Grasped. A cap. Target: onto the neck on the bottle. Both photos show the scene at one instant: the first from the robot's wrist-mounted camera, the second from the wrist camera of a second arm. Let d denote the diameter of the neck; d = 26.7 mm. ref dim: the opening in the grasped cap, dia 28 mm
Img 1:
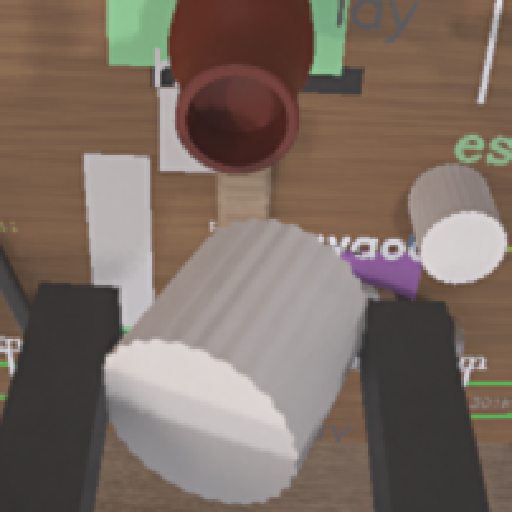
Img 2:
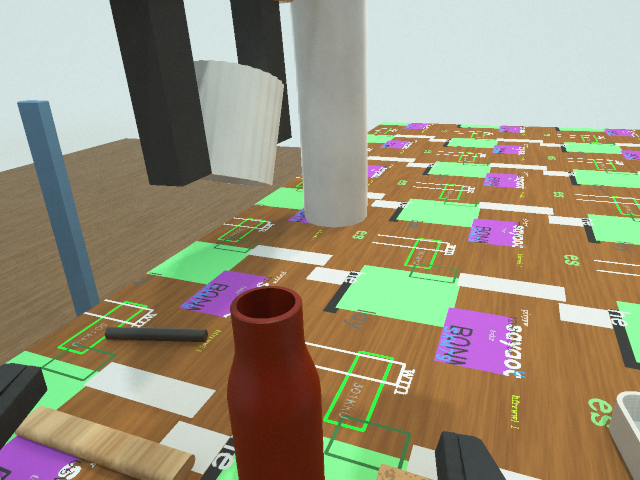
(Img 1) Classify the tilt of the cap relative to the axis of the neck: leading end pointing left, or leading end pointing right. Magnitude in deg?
right, 23.3 degrees
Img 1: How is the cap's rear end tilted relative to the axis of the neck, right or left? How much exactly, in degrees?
left, 23.3 degrees
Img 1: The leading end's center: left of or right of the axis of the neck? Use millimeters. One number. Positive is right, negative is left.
8.6
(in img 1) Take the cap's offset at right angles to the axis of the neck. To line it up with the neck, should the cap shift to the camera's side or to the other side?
the camera's side
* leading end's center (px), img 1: (279, 299)
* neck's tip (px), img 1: (236, 122)
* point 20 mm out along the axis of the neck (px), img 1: (233, 172)
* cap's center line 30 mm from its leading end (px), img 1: (200, 418)
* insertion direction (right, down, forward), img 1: [0.00, -0.56, 0.83]
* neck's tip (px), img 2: (266, 302)
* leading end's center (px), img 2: (222, 179)
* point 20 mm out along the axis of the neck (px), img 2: (261, 253)
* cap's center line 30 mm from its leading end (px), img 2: (233, 84)
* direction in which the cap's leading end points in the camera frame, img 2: [-0.12, 0.99, 0.03]
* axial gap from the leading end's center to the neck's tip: 49.1 mm
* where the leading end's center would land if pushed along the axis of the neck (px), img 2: (238, 311)
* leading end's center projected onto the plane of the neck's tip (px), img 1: (276, 151)
